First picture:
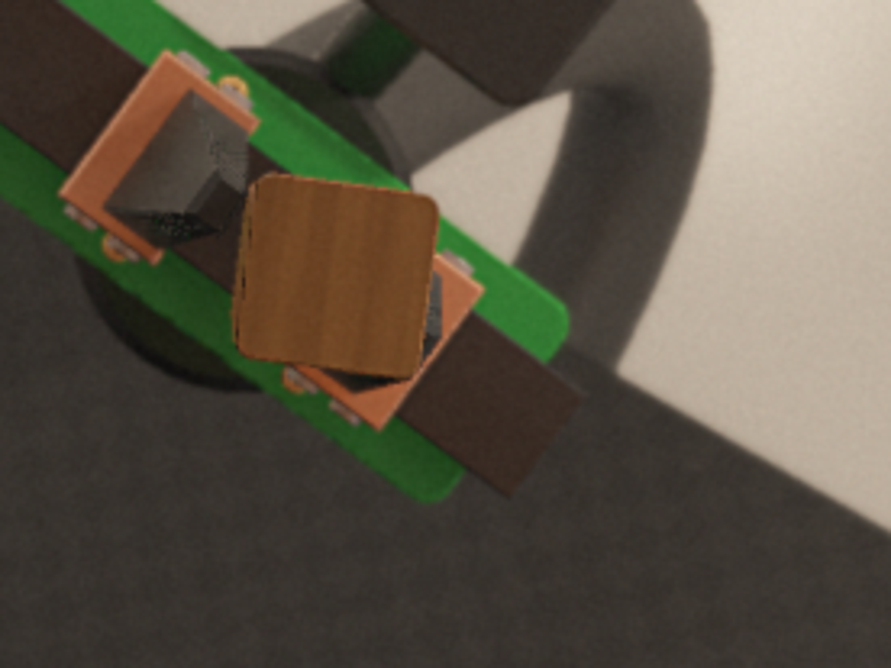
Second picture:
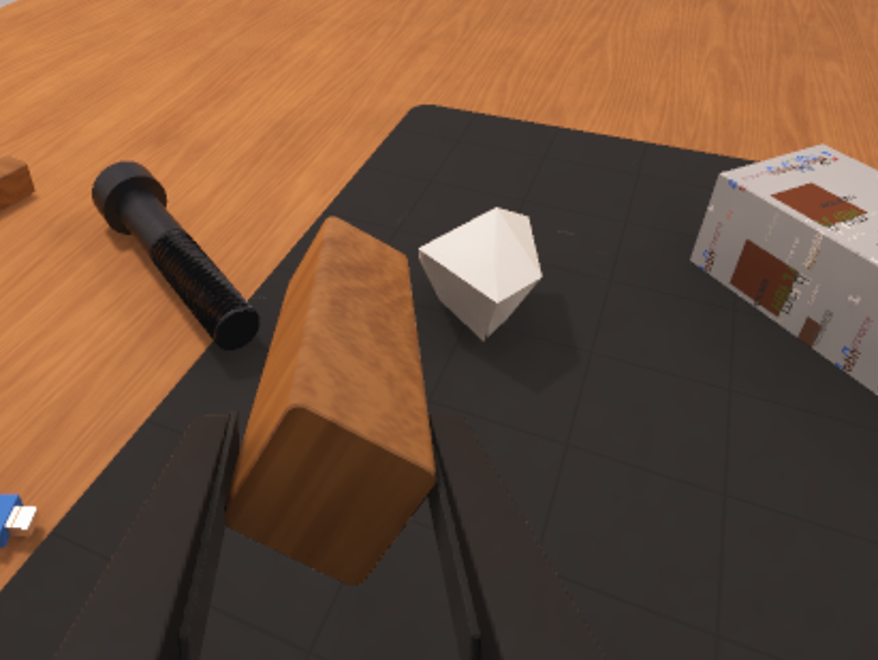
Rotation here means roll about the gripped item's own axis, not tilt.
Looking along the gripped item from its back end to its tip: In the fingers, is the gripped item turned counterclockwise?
no

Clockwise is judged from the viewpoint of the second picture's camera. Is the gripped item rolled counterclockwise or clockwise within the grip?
clockwise

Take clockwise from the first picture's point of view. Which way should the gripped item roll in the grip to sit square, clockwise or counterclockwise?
clockwise
